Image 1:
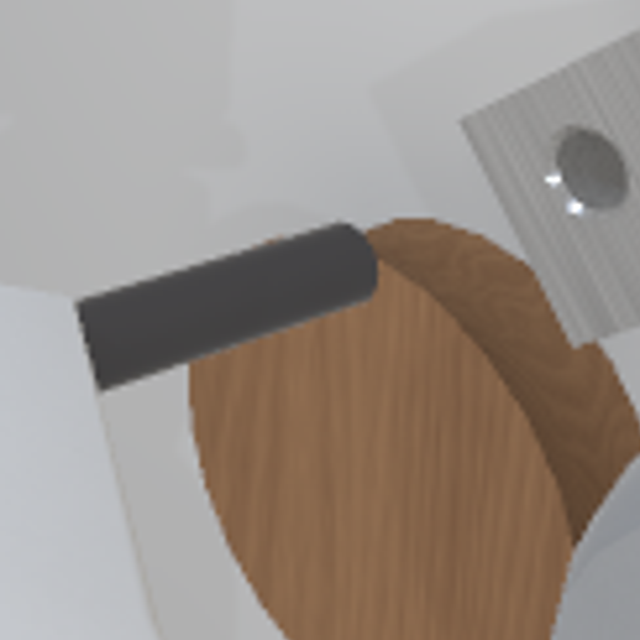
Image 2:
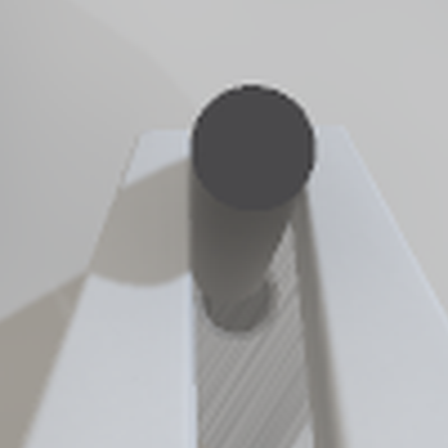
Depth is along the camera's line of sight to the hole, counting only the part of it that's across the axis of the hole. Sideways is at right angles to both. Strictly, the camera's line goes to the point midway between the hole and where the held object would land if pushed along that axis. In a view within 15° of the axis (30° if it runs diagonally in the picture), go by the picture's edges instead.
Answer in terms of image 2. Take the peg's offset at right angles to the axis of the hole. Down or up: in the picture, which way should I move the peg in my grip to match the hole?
down
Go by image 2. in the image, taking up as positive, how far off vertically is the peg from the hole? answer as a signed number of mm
+1.4 mm
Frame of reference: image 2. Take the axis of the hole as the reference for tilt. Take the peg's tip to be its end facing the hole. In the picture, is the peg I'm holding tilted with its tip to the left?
Yes
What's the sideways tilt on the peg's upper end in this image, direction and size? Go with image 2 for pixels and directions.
Right, 3°
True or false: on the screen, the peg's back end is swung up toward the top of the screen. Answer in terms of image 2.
True
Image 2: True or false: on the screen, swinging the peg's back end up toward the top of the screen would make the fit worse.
True
